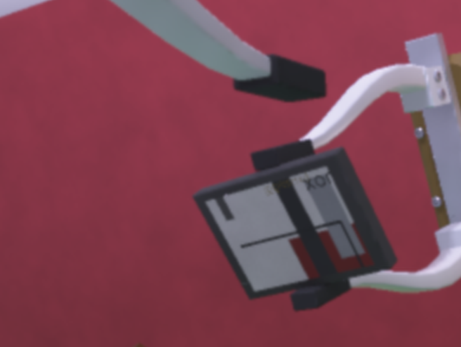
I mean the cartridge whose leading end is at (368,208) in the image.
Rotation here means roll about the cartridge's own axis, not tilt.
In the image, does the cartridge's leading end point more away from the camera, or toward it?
toward
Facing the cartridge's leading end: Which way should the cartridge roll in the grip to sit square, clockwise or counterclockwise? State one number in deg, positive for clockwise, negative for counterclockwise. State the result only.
+14
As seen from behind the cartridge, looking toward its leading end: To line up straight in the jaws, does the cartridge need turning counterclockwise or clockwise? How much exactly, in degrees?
14 degrees counterclockwise
